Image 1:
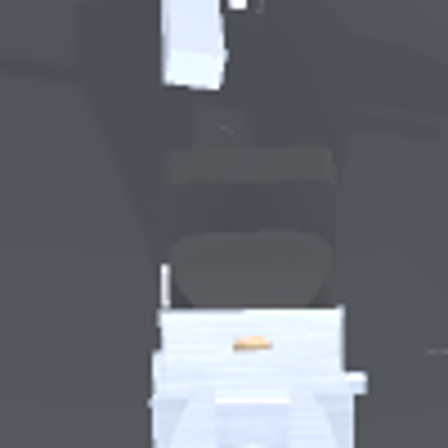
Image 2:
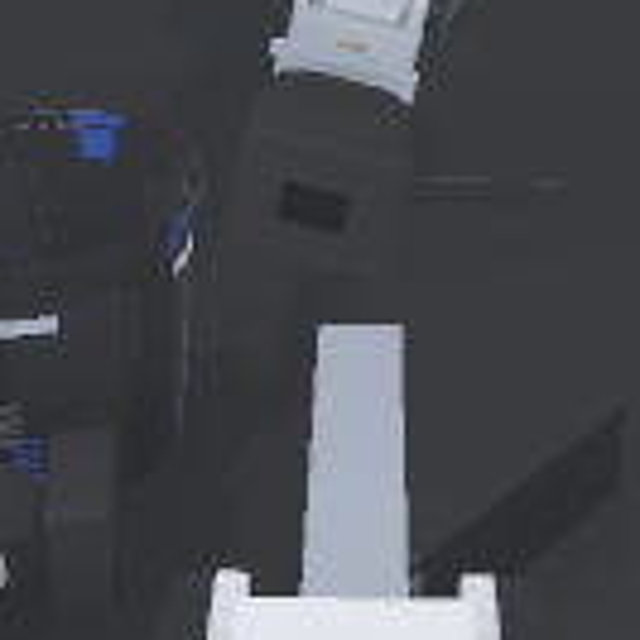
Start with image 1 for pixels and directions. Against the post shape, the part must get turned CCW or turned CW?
CW

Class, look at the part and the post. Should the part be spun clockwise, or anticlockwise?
clockwise

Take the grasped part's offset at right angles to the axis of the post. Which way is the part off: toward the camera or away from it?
Away from the camera, 2.7 mm.

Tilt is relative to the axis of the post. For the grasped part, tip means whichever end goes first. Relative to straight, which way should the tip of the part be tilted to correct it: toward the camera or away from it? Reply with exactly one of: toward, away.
toward

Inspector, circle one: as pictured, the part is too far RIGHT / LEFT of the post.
Right

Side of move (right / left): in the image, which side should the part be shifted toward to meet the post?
Left

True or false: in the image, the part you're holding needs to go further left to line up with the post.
True

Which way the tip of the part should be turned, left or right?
It should be turned to the left.
